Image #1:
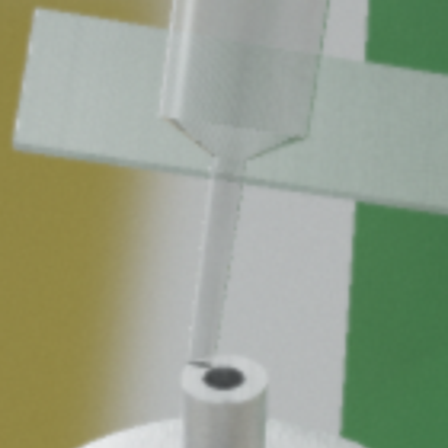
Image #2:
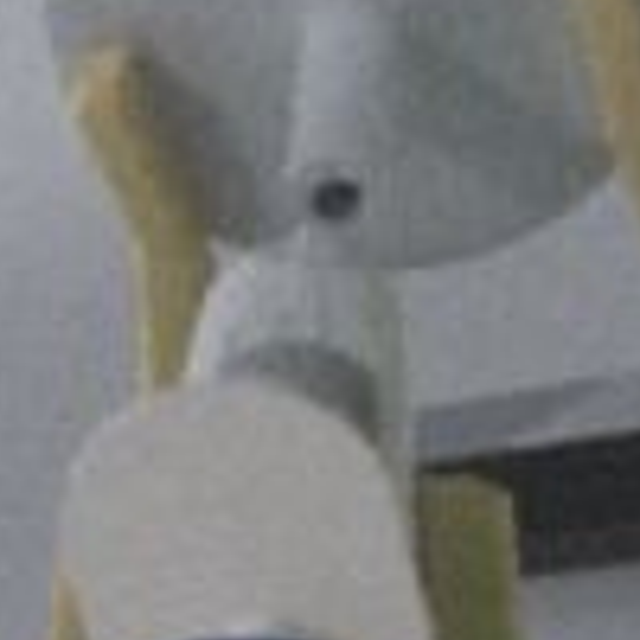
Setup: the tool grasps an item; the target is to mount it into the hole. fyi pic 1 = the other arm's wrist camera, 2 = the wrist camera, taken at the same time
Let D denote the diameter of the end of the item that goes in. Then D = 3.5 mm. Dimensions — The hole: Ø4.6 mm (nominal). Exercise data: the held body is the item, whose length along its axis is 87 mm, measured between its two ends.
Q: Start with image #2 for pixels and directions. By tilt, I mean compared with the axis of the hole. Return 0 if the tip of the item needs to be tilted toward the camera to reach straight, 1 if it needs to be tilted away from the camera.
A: 0

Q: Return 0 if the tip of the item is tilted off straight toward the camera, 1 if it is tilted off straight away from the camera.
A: 1

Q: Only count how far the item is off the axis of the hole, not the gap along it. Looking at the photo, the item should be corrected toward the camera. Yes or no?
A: Yes

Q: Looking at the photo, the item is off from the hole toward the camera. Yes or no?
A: No

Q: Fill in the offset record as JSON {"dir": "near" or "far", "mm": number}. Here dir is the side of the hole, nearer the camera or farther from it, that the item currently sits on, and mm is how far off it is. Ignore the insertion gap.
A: {"dir": "far", "mm": 2.2}

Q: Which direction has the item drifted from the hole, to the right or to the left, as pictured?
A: It has drifted to the left.
